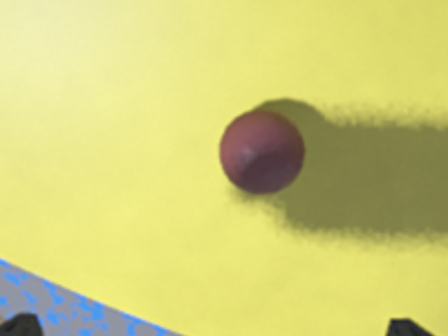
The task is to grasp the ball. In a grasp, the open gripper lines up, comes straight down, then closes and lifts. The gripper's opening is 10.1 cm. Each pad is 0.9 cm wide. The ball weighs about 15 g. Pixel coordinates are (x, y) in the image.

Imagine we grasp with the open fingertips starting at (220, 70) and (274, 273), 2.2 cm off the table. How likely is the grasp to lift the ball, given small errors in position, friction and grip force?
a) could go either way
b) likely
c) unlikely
b
